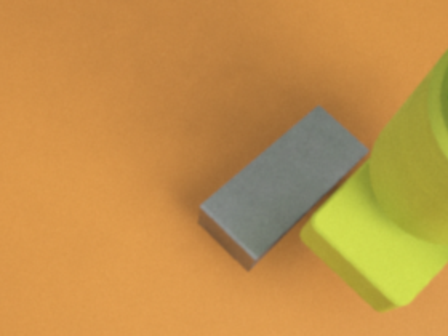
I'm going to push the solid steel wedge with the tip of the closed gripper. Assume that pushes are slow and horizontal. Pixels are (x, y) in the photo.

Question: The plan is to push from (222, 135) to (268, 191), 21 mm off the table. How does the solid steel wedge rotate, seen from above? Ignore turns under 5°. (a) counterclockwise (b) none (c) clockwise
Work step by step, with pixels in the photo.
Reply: In the photo, it goes mostly down.
The center of mass is at (269, 198). Projected to the push's height, it's at (271, 194).
The push's line passes through the center of mass.
Pushing down, through the center of mass, slides it with almost no turn.
Answer: b
